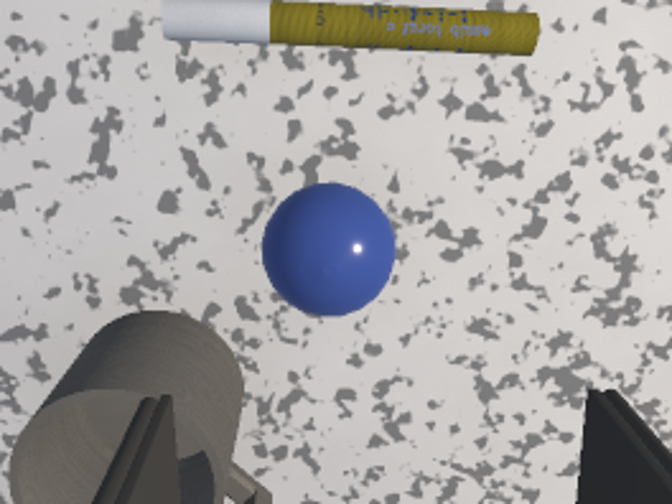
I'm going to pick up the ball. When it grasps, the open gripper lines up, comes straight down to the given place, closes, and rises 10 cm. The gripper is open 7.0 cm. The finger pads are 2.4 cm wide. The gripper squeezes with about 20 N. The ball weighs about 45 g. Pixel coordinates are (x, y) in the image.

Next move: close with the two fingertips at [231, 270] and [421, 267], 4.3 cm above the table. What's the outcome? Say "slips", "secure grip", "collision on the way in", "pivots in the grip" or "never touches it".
slips
